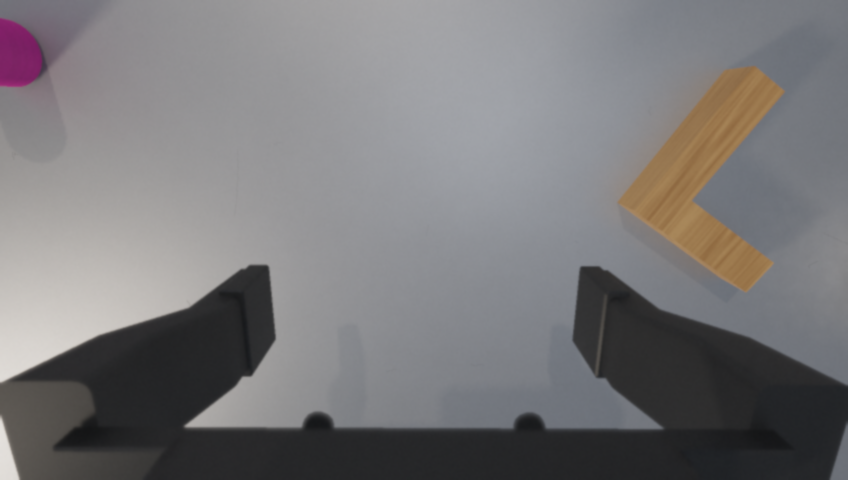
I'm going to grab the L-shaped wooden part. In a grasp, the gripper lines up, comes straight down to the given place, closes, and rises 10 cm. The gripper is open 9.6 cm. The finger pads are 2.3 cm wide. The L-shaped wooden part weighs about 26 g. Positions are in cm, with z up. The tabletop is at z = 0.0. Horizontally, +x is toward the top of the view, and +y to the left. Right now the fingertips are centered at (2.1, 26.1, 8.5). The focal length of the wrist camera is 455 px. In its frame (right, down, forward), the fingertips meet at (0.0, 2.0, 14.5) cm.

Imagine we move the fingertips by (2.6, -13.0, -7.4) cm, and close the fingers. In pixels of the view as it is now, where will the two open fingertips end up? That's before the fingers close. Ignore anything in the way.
(602, 184) and (811, 185)

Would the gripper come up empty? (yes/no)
no
